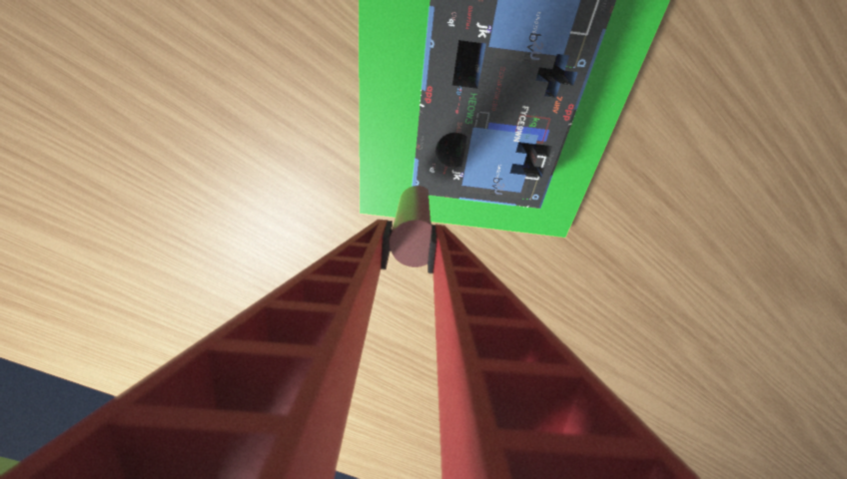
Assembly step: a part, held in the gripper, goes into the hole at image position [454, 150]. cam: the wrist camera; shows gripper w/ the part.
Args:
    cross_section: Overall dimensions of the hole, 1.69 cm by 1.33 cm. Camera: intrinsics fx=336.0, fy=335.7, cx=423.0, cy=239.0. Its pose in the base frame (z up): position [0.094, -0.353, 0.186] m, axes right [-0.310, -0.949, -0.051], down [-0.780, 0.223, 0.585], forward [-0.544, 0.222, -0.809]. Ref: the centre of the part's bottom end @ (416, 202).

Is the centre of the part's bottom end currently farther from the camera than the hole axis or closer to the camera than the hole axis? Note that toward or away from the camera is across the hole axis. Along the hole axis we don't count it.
Farther
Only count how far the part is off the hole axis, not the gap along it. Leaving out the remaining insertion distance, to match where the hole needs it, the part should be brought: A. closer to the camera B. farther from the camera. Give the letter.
A
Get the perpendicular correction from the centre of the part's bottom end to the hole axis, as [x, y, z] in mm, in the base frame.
[14.1, -22.1, 0.0]
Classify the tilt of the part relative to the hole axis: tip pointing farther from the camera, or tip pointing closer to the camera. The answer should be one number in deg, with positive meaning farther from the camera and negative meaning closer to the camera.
+15
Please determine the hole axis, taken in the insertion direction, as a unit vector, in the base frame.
[0.00, 0.00, -1.00]
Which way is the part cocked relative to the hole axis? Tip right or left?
Left
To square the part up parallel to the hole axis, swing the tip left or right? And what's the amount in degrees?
3° right
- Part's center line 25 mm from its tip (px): (416, 218)
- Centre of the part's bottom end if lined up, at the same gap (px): (454, 162)
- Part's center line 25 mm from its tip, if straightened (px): (412, 233)
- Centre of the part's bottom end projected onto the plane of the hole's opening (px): (418, 188)
